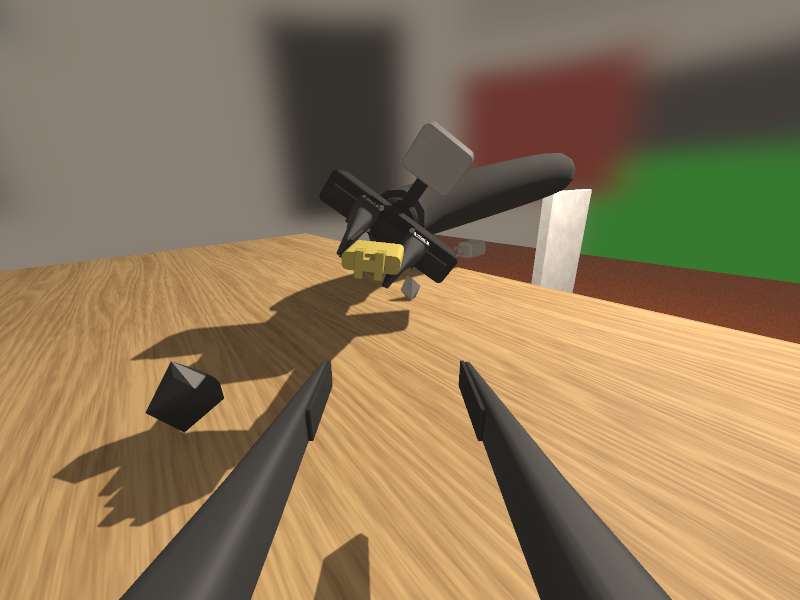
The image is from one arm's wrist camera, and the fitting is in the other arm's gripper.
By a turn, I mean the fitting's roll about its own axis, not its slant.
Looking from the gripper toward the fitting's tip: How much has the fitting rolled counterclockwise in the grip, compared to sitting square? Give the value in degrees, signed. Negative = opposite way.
-30

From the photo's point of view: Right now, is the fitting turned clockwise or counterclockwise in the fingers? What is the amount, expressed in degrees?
Counterclockwise, 30°

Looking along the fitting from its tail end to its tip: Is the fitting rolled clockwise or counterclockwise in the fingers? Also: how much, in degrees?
Clockwise, 30°
